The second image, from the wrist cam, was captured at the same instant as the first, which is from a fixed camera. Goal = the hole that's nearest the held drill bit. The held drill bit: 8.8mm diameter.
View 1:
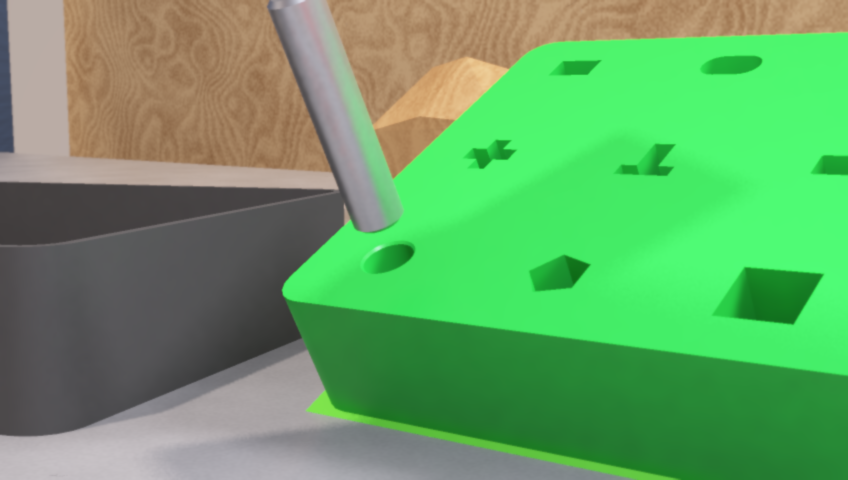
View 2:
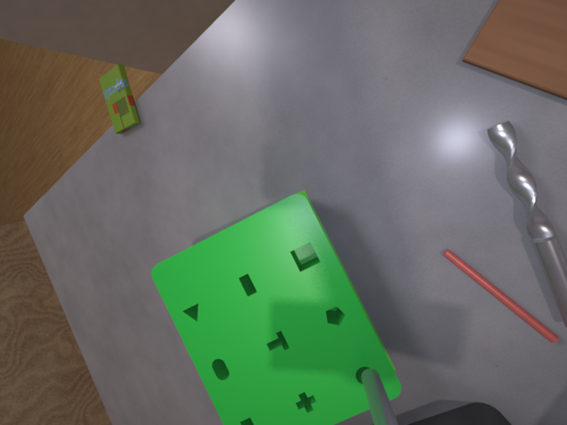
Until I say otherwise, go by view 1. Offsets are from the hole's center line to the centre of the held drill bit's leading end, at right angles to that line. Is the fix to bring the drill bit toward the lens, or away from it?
Away from the lens, 5 mm.
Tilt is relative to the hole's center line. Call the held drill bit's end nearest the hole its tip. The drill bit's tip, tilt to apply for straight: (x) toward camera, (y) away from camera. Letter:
y
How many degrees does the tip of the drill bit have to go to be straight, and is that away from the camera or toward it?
2°, away from the camera
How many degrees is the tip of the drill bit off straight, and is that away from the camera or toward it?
2°, toward the camera
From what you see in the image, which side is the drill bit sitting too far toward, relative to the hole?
The right
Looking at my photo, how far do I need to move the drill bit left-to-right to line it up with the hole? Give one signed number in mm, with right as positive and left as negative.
-1 mm
